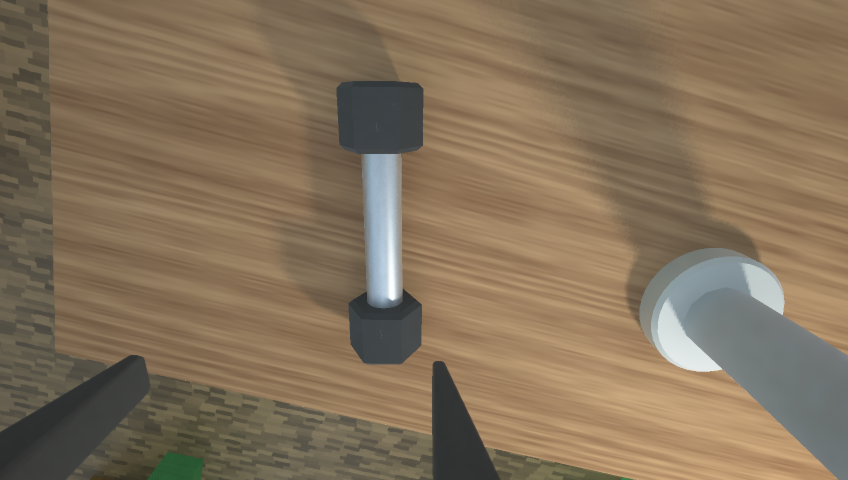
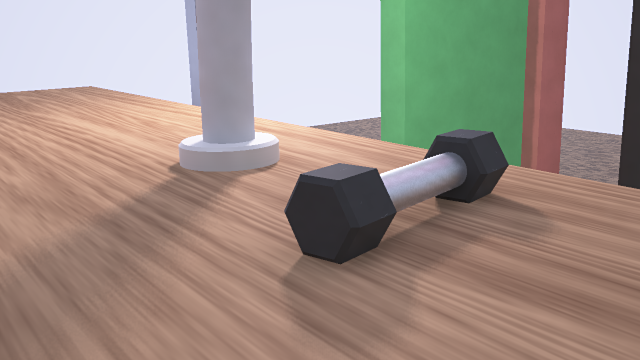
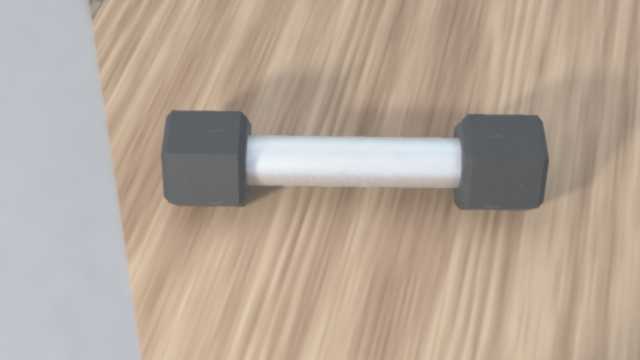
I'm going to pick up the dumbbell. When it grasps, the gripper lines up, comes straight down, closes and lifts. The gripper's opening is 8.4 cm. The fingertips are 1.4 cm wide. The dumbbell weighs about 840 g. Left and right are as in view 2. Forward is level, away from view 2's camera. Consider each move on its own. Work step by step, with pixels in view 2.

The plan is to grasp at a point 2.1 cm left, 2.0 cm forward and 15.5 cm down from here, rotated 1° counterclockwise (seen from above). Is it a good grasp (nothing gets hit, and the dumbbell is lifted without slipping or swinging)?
Open fingertips: (334, 178) and (447, 197)
Their height above the table: 1.8 cm
Way in: clear.
The fingers overlap it by 1.6 cm from their tips.
Width at the pads: 2.3 cm
Once gripped, the pads press on it head-on.
Weight: about 840 g
Center of mass: (410, 185), 0.1 cm horizontally from the middle of where it's gripped
The pads can hold that.
Answer: Yes

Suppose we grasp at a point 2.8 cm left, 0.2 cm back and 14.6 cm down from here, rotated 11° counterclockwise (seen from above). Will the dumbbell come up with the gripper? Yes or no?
Open fingertips: (317, 175) and (448, 188)
Their height above the table: 2.7 cm
Way in: clear.
The fingers overlap it by 0.6 cm from their tips.
They meet a corner or a slope.
That's too steep for friction to hold.
Answer: No

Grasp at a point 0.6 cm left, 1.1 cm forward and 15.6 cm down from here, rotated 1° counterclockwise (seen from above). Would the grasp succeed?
Open fingertips: (358, 183) and (477, 202)
Their height above the table: 1.7 cm
Way in: clear.
The fingers overlap it by 1.7 cm from their tips.
Width at the pads: 2.3 cm
Once gripped, the pads press on it head-on.
Weight: about 840 g
Center of mass: (410, 185), 0.3 cm horizontally from the middle of where it's gripped
The pads can hold that.
Answer: Yes
